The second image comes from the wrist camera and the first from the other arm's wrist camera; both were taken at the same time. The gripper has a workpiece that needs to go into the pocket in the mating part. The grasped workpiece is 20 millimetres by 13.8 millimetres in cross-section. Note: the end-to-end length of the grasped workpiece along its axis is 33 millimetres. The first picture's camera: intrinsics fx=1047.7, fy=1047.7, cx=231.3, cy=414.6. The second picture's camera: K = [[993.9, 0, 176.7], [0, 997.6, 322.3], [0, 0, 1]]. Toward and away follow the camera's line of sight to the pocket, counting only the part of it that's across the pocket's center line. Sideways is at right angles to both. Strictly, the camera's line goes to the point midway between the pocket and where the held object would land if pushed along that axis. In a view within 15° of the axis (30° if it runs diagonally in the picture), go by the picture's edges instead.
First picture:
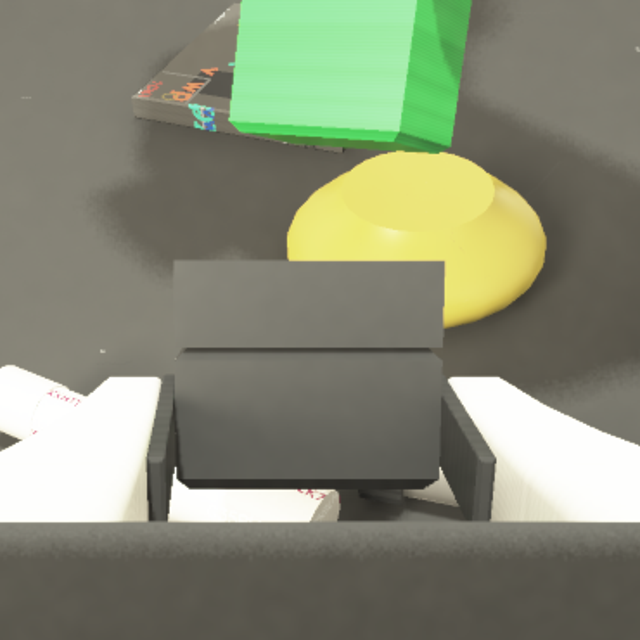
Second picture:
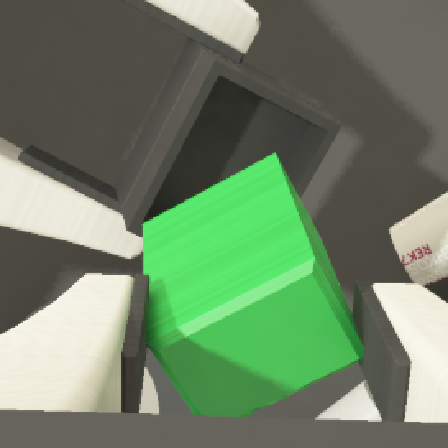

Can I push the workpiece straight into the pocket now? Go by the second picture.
Not yet. Tilt the workpiece's tail end 7° right, pivoting on its tip. Roll it 33° counterclockwise, as seen from its tail end. Shift the workpiece 0.38 cm right. Then slide it straight in.
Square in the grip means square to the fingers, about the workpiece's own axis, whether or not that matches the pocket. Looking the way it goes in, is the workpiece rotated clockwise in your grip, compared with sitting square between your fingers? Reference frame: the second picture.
No
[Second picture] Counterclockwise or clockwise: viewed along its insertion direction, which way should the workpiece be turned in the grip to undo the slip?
It should be turned clockwise in the grip.
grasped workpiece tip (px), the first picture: (339, 142)
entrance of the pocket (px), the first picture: (302, 260)
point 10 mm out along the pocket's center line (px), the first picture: (303, 168)
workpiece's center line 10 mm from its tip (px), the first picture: (351, 46)
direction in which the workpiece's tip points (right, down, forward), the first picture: [-0.11, 0.98, 0.19]
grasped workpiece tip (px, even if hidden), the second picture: (231, 227)
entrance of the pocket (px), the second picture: (233, 179)
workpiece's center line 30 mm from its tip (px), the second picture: (256, 339)
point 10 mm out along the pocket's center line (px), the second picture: (247, 200)
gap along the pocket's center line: 1.26 cm
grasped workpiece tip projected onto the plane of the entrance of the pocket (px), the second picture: (215, 198)
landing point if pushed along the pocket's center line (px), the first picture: (337, 260)
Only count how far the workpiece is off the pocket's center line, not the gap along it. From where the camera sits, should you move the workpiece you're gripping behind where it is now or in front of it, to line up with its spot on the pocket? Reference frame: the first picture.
Behind
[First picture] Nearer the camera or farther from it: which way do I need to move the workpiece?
Farther from it.
